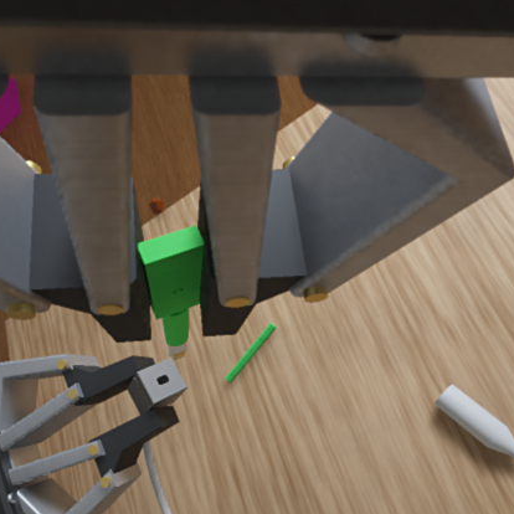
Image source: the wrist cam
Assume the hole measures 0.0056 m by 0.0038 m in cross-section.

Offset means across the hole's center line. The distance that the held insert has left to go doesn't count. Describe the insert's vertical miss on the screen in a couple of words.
Too far up
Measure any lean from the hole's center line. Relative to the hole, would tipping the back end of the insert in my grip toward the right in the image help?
Yes
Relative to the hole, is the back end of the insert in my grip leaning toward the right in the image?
No
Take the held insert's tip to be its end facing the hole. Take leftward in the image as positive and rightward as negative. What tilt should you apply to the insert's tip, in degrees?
17°
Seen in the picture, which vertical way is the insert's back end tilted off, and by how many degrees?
Down, 11°
